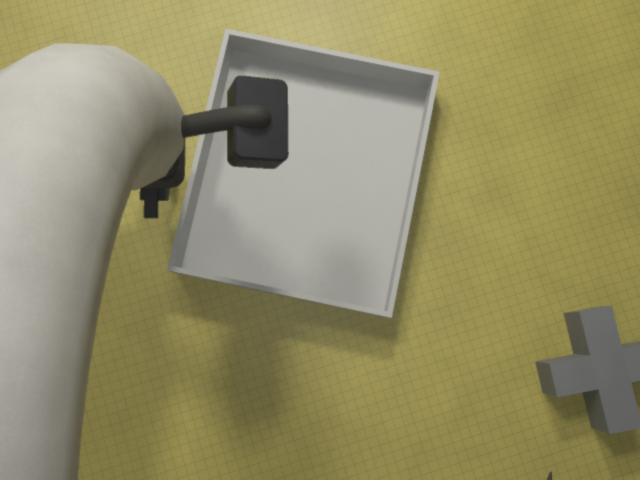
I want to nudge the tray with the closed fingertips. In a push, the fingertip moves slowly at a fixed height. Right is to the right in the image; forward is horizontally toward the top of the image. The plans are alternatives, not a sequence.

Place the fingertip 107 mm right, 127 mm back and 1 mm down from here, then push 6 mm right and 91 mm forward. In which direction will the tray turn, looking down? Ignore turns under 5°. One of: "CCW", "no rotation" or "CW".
no rotation

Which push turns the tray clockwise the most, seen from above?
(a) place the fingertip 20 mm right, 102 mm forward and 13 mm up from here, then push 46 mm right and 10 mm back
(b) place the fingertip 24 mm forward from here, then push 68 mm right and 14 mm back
(a)

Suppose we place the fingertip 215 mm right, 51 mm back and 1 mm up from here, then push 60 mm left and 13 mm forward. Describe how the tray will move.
It slides, and turns clockwise by about 5° (seen from above).

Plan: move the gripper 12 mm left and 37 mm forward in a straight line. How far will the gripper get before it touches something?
All the way

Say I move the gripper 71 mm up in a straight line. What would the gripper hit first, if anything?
Nothing
